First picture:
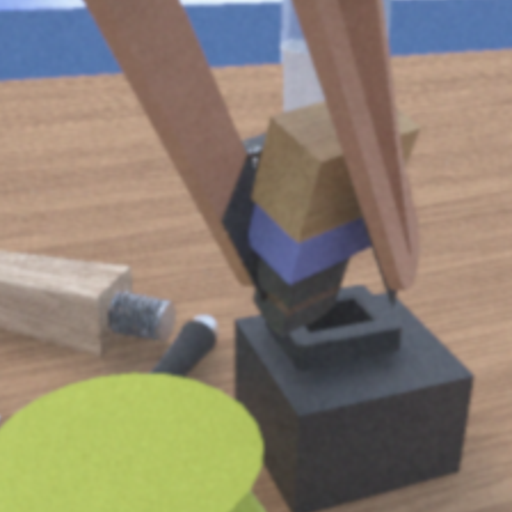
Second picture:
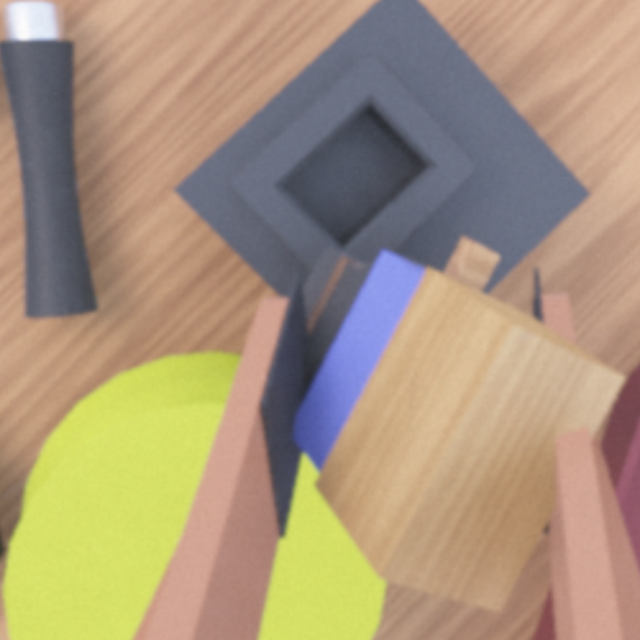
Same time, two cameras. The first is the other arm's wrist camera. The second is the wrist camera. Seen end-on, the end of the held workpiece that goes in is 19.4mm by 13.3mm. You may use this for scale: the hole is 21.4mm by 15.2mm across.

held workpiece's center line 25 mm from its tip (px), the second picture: [376, 352]
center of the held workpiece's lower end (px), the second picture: [323, 303]
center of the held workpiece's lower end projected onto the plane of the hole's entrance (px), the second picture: [321, 297]
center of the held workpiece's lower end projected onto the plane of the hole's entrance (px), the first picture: [288, 342]
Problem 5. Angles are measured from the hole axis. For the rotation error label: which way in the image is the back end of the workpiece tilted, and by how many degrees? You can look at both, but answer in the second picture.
Right, 15°
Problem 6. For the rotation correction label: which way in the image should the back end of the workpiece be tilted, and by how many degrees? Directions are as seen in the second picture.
Left, 15°
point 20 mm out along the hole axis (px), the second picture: [367, 177]
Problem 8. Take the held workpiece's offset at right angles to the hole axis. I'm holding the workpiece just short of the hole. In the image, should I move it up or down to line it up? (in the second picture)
up
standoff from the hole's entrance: 8.0 mm
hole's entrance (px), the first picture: [333, 312]
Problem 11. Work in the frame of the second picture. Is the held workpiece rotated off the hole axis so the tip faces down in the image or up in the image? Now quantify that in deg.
up, 11°
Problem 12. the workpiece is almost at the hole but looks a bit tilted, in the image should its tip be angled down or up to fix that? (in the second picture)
its tip should be angled down.
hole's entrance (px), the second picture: [356, 176]
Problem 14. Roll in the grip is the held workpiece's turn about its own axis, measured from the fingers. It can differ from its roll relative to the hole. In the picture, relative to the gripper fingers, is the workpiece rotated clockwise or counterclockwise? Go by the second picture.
It's rotated clockwise.
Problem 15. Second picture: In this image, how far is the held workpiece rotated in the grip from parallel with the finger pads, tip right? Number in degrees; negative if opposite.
-26
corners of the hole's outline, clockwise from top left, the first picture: [291, 306], [354, 295], [375, 318], [311, 331]
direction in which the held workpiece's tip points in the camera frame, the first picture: [-0.25, 0.70, 0.67]
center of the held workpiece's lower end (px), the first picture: [289, 318]
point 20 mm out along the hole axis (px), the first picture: [337, 253]
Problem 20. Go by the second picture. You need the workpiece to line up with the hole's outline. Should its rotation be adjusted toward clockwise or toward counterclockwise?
It should be adjusted toward clockwise.
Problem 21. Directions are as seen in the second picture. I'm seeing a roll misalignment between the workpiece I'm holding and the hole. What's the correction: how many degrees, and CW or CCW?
20° CW
